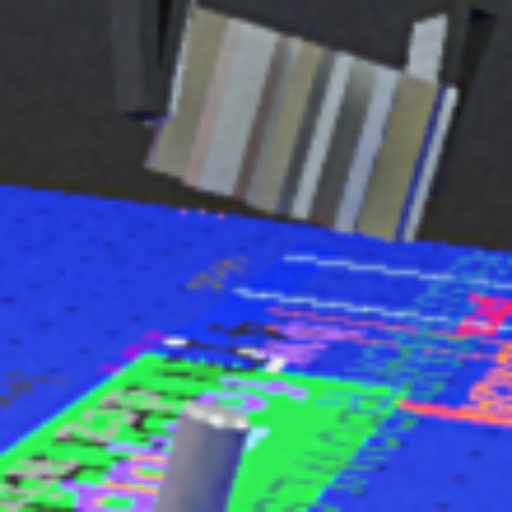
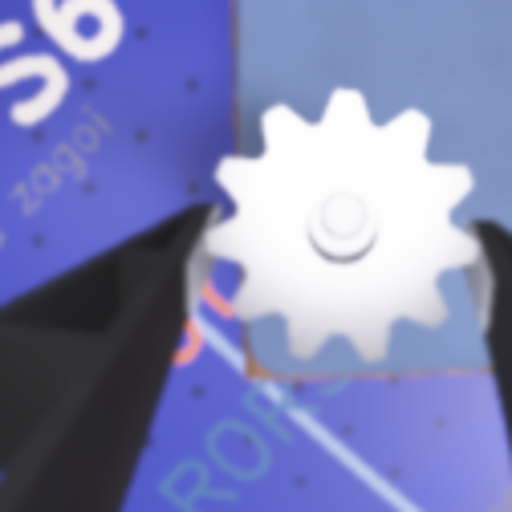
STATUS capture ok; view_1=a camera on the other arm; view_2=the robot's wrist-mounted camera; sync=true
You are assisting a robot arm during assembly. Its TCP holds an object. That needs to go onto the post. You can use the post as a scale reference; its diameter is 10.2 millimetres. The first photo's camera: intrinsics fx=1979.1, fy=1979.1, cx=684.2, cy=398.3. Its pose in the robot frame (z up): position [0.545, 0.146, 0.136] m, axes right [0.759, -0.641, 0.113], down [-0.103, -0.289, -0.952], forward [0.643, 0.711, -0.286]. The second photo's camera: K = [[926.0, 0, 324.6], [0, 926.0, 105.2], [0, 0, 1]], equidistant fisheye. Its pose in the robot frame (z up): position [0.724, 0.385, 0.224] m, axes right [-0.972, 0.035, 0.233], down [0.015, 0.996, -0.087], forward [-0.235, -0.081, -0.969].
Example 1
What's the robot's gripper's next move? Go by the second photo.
It's lined up and straight, so guide it straight on.
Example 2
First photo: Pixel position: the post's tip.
(219, 411)
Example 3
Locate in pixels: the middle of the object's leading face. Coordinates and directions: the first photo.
(280, 202)
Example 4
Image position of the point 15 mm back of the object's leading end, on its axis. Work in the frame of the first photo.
(309, 101)
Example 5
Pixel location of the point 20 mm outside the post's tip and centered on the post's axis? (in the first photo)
(257, 278)
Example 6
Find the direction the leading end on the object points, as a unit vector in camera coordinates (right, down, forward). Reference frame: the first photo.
[-0.30, 0.95, 0.11]
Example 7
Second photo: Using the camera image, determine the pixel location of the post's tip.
(343, 215)
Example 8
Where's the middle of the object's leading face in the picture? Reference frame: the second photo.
(342, 222)
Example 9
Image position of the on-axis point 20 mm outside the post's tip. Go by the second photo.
(343, 219)
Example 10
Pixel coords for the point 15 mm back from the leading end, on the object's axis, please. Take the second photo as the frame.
(342, 226)
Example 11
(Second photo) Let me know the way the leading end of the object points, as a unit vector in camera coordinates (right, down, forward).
[0.02, 0.08, 1.00]
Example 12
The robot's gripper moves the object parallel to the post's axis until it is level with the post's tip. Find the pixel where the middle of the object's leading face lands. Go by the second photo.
(343, 214)
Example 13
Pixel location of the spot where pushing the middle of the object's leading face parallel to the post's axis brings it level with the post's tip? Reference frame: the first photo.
(219, 411)
